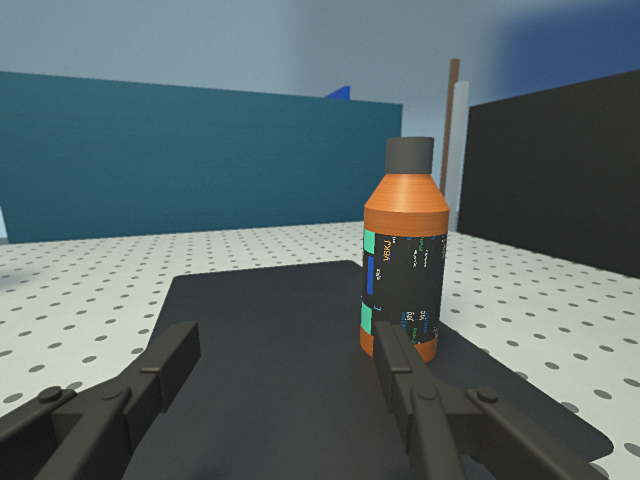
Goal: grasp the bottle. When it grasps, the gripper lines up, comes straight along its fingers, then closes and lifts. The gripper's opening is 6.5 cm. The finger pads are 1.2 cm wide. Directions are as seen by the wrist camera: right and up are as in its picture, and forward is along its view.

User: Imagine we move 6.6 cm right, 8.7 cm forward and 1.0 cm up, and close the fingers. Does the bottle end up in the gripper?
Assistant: Yes.

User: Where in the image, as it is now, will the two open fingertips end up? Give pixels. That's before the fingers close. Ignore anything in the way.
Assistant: (352, 281) and (452, 281)

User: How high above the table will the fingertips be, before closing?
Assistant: 4.9 cm
